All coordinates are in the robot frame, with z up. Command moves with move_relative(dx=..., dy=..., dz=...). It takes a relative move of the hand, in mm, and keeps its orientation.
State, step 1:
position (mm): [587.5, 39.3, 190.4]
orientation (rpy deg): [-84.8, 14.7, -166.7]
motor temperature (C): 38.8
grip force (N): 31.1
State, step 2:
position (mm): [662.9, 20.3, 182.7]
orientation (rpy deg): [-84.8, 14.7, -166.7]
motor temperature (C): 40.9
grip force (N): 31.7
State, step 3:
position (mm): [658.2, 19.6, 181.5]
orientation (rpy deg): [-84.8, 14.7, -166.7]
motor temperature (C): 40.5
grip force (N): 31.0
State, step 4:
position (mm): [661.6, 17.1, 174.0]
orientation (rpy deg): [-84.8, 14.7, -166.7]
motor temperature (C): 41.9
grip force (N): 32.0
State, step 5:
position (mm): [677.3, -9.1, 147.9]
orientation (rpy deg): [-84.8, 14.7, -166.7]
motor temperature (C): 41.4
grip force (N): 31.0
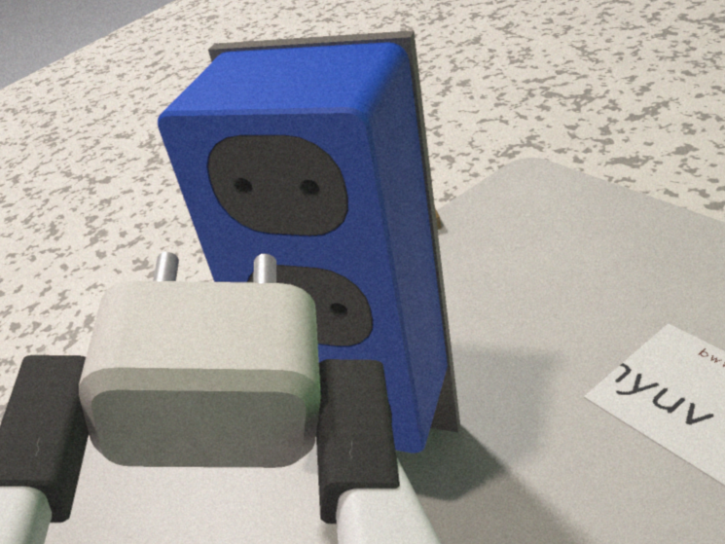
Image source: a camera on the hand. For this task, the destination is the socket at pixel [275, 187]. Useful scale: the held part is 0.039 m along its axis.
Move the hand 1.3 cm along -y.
move_relative(dx=0.0, dy=-13.0, dz=0.0)

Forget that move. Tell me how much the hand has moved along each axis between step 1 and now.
[89.8, -48.4, -42.5]

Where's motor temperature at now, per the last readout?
41.4 C
